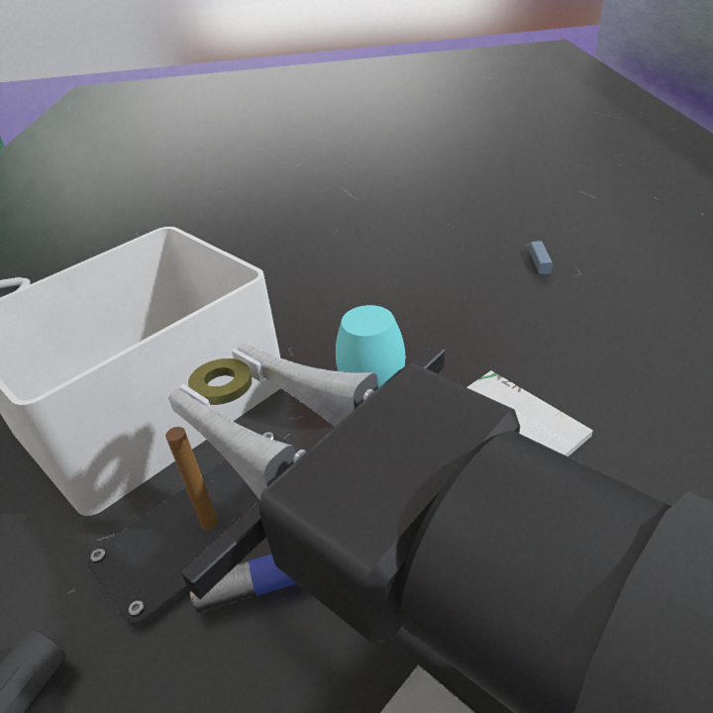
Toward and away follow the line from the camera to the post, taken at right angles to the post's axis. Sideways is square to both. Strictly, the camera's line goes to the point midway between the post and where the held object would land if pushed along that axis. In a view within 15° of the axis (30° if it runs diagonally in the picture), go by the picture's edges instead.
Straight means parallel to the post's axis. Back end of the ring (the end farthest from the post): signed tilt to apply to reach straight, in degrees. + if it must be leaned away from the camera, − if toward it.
-2.3°
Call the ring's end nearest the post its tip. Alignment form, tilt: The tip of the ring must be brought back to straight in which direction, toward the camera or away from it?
The tip must be brought back 2.3° away from the camera.
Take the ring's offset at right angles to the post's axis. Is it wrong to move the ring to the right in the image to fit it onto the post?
Yes
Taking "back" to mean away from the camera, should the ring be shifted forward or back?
forward
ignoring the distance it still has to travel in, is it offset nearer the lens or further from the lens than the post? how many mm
further from the lens, 5.1 mm
